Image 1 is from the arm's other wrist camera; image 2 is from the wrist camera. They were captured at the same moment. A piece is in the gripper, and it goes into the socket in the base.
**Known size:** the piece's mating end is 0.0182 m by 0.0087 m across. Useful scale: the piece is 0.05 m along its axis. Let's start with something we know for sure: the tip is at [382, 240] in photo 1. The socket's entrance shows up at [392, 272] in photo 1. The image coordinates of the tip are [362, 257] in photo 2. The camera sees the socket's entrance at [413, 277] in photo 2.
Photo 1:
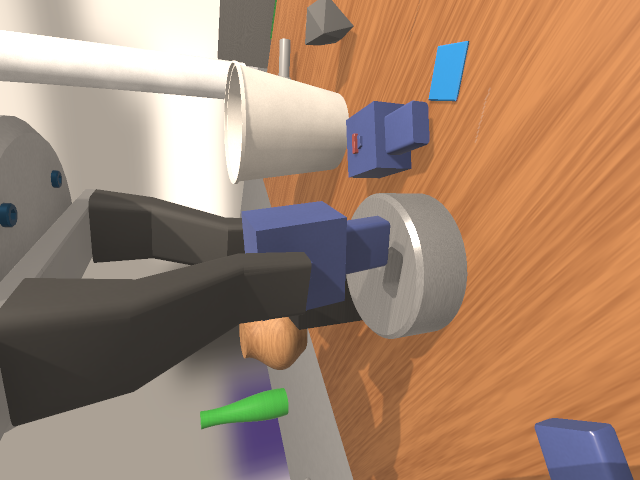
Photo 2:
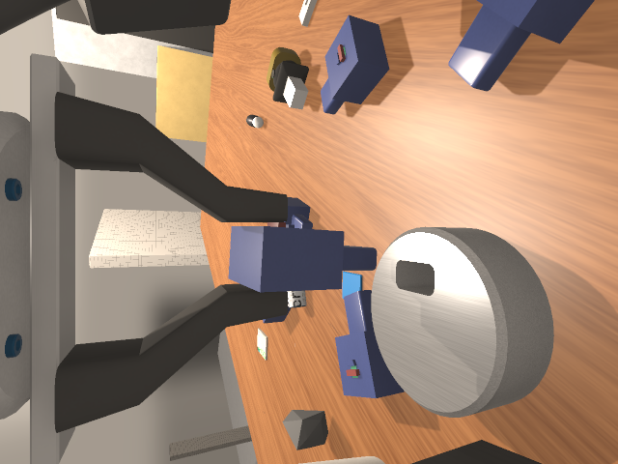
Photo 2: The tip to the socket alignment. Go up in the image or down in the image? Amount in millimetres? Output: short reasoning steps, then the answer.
Tip at [362, 257], socket at [413, 277]
Gap along the axis ≈ 11.4 mm
Pushed straight in, it lands at [385, 257]
Its miss has a component of 20.9 px up in the image
Scale that way ≈ 2.56 px/mm
Offset = 20.9 / 2.56 = 8.2 mm
Answer: 8.2 mm down
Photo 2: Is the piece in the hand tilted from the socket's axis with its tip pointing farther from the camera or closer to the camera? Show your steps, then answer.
If it were straight, the piece would be seen about 57° from end-on
It's seen about 51° from end-on
Its tail end leans 57 - 51 = 6° closer to the camera, so its tip points farther from the camera
Answer: farther
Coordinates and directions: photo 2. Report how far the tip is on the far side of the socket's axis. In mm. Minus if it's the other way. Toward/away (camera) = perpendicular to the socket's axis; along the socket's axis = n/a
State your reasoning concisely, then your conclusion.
Photo 2: tip at [362, 257], socket at [413, 277]
Photo 1: tip at [382, 240], socket at [392, 272]
Let g be the gap along the axis, d the offset away from photo 2's camera, and s the offset downward in photo 2
s ≈ -8.2 mm
In photo 2 it looks 19.2 mm out along the axis: 0.76 g + 0.65 d + 0.03 s = 19.2
In photo 1 it looks 2.1 mm out along the axis: 0.84 g - 0.2 d + 0.5 s = 2.1
Solving: g = 11.3 mm, d = 16.7 mm
Answer: +16.7
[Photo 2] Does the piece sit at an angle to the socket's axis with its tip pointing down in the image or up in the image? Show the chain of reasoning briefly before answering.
Tip at [362, 257]
30 mm back along its center line: [296, 256]
If it were straight, that would be at [292, 259]
The difference has a component of 2.4 px up in the image
At about 2.77 px/mm, that's 2.4 / 2.77 = 0.9 mm
Its tail end leans asin(0.9 / 30) = 2° that way, so its tip points down in the image
Answer: down
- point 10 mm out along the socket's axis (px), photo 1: [371, 274]
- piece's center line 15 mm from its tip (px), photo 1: [347, 247]
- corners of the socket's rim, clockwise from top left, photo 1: [389, 244], [404, 255], [395, 301], [381, 288]
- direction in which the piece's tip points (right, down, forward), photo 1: [0.91, -0.16, 0.38]
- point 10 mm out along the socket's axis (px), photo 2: [391, 278]
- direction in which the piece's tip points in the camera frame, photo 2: [0.86, 0.06, 0.51]
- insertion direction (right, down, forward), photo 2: [0.91, 0.02, 0.42]
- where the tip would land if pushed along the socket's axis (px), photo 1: [408, 239]
